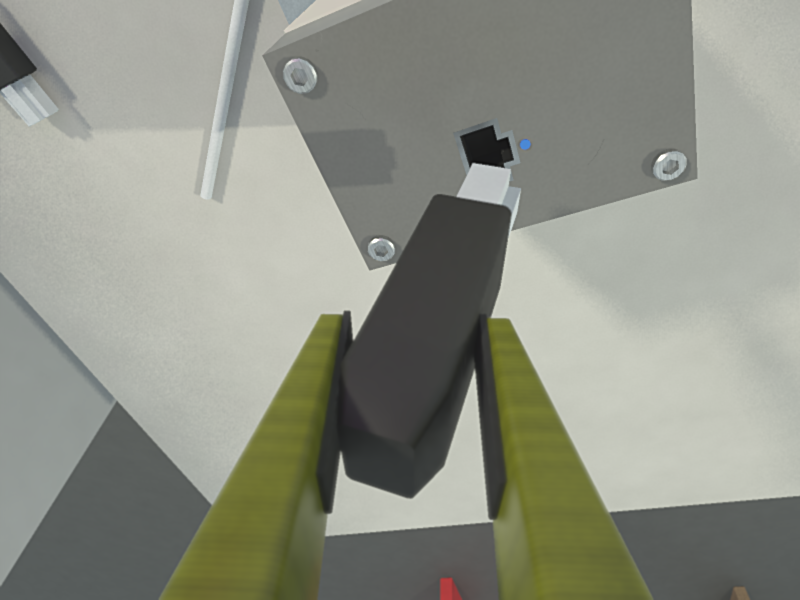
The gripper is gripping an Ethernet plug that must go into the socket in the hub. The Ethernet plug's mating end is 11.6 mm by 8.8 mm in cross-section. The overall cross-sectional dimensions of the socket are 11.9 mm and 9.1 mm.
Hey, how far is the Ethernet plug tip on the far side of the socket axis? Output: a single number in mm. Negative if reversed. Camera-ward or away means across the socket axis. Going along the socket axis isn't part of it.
-0.3
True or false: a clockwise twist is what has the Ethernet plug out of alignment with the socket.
True
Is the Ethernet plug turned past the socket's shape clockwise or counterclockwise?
clockwise
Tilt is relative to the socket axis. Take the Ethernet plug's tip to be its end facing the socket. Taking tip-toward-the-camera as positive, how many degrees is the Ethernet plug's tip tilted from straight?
2 degrees
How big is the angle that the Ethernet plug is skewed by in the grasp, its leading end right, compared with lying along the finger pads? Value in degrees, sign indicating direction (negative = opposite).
17
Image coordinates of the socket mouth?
(484, 157)
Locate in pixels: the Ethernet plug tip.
(488, 194)
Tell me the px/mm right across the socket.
5.0
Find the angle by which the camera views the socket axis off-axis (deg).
24
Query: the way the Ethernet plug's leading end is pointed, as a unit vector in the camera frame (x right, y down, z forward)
[0.33, -0.66, 0.67]
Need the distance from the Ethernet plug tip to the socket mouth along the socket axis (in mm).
17.1
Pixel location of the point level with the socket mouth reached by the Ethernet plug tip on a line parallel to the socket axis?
(482, 155)
